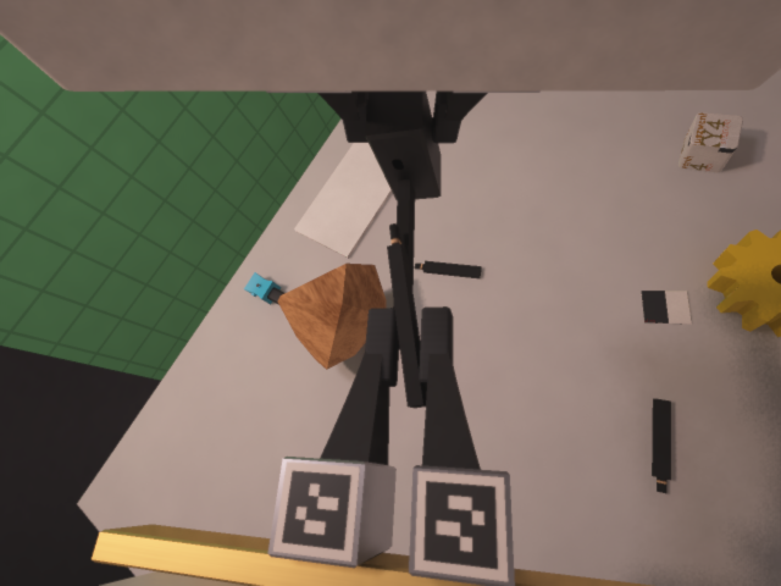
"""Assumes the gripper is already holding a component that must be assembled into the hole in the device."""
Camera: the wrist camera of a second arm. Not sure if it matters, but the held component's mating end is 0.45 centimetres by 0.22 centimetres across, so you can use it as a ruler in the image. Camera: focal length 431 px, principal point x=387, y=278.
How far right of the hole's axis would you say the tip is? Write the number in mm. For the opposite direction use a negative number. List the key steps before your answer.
Tip at x=394, y=227, hole at x=397, y=164
Gap along the axis ≈ 16.8 mm
Pushed straight in, it lands at x=396, y=172
Its miss has a component of 1.3 px left
Scale that way ≈ 3.64 px/mm
Offset = 1.3 / 3.64 = 0.4 mm
Answer: -0.4
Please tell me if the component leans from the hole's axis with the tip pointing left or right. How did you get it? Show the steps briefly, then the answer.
Tip at x=394, y=227
30 mm back along its center line: x=409, y=337
If it were straight, that would be at x=389, y=339
The difference has a component of 19.2 px right
At about 4.1 px/mm, that's 19.2 / 4.1 = 4.7 mm
Its tail end leans asin(4.7 / 30) = 9° that way, so its tip points left
Answer: Left
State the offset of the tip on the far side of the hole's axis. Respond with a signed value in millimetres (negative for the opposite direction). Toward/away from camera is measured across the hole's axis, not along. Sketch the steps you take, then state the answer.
Tip at x=394, y=227, hole at x=397, y=164
Gap along the axis ≈ 16.8 mm
Pushed straight in, it lands at x=396, y=172
Its miss has a component of 7.6 px away from the camera
Scale that way ≈ 2.0 px/mm
Offset = 7.6 / 2.0 = 3.8 mm
Answer: +3.8
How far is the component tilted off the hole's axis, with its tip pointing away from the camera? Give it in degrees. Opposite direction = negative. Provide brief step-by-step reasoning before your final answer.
Tip at x=394, y=227
30 mm back along its center line: x=409, y=337
If it were straight, that would be at x=389, y=339
The difference has a component of 1.2 px toward the camera
At about 0.73 px/mm, that's 1.2 / 0.73 = 1.6 mm
Its tail end leans asin(1.6 / 30) = 3° that way, so its tip points away from the camera
Answer: +3
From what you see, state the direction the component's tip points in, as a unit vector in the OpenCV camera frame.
[-0.12, -0.93, 0.36]
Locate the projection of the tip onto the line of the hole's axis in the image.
x=395, y=221
